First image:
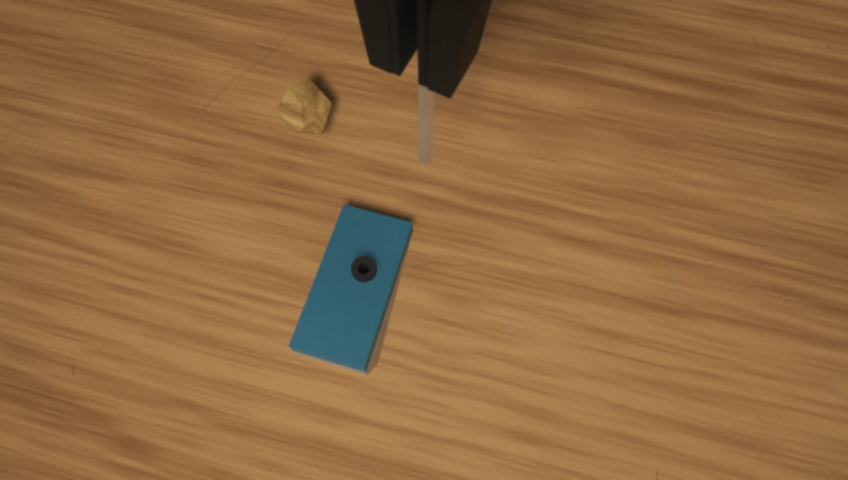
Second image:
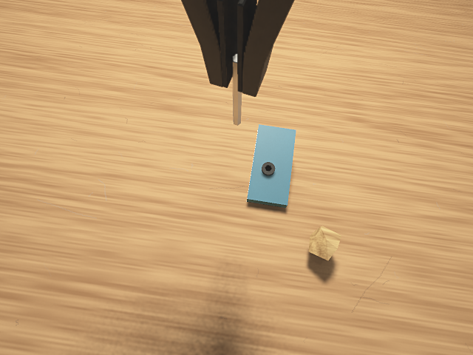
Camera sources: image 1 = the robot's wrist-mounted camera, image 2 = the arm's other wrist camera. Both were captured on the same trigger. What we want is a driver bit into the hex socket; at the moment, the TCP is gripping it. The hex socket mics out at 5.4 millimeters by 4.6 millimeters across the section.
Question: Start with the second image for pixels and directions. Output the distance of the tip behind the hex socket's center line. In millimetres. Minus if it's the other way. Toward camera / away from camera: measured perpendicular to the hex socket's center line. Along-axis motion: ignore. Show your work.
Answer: The second image: tip at (236, 122), hex socket at (268, 168)
The first image: tip at (425, 158), hex socket at (363, 267)
Let g be the gap along the axis, d the offset away from the second image's camera, and s the offset to the right in the second image
s ≈ -24.5 mm
In the second image it looks 19.7 mm out along the axis: 0.36 g + 0.93 d + 0.13 s = 19.7
In the first image it looks 25.7 mm out along the axis: 0.36 g - 0.79 d + 0.49 s = 25.7
Solving: g = 85.8 mm, d = -8.6 mm
Final answer: -8.6
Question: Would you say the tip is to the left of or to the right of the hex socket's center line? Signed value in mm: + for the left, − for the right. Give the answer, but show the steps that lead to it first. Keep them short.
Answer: Tip at (236, 122), hex socket at (268, 168)
Gap along the axis ≈ 86.1 mm
Pushed straight in, it lands at (237, 173)
Its miss has a component of 30.4 px to the left
Scale that way ≈ 1.24 px/mm
Offset = 30.4 / 1.24 = 24.5 mm
Final answer: 24.5
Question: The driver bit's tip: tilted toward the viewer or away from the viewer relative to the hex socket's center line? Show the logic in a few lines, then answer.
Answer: If it were straight, the driver bit would be seen about 28° from end-on
It's seen about 26° from end-on
Its back end leans 28 - 26 = 2° toward the viewer, so its tip points away from the viewer
Final answer: Away
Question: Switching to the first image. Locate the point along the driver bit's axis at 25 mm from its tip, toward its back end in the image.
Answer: (425, 102)
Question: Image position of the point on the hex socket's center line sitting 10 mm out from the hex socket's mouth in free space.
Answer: (361, 259)
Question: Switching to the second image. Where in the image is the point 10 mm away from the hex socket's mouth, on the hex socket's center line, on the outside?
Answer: (269, 163)
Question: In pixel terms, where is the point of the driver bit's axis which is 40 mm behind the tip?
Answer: (237, 80)
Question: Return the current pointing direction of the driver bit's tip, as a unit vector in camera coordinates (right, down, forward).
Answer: [-0.01, 0.28, 0.96]
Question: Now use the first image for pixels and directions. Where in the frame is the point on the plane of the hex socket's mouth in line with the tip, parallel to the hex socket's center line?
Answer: (424, 264)
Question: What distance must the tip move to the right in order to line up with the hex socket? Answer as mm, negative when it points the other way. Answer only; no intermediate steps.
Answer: -25.8
